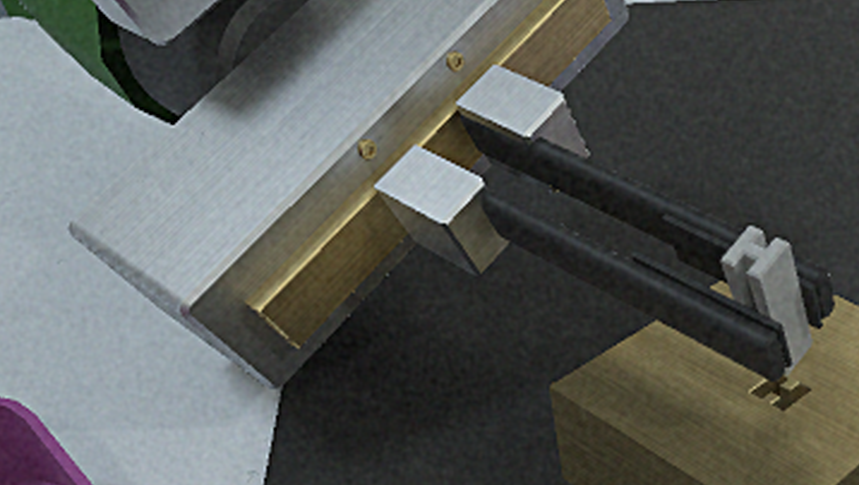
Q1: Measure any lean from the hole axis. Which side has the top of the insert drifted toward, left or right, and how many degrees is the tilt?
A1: Left, 11°
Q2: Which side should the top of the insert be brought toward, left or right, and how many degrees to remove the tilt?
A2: Right, 11°
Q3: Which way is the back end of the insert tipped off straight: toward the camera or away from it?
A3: The back end is tipped toward the camera.
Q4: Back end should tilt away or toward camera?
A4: away
